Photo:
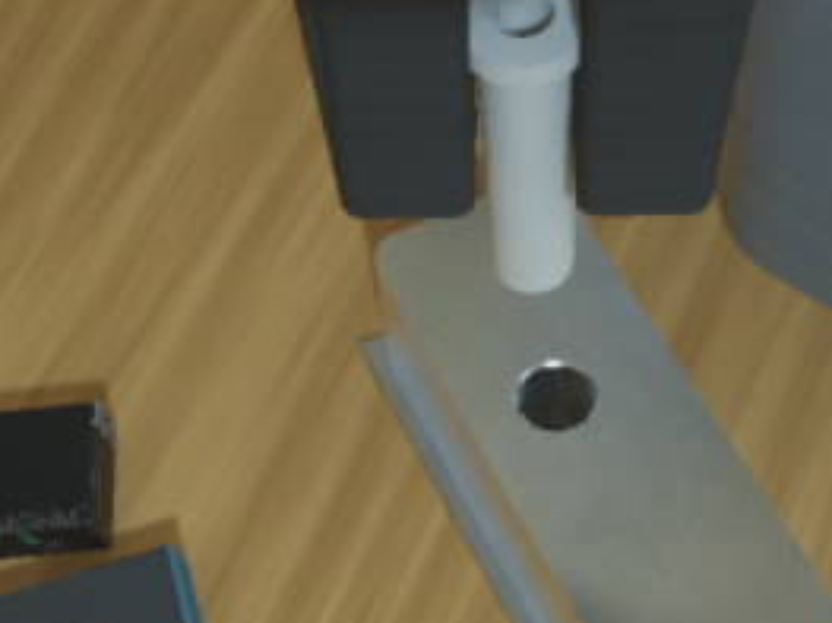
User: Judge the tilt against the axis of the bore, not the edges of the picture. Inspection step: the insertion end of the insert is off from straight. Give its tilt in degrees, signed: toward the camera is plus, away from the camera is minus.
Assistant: -3°
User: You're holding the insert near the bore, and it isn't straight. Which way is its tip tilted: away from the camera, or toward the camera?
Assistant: away
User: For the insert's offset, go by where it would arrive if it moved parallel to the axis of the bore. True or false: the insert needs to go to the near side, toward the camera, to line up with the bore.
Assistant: False
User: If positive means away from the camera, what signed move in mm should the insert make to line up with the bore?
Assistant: +10.6 mm
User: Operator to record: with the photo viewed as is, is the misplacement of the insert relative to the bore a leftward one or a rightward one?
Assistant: Leftward
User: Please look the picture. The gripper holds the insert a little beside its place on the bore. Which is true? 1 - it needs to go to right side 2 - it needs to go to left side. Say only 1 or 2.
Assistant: 1
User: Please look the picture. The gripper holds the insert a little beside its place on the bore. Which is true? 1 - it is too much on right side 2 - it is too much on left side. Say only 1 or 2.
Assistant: 2
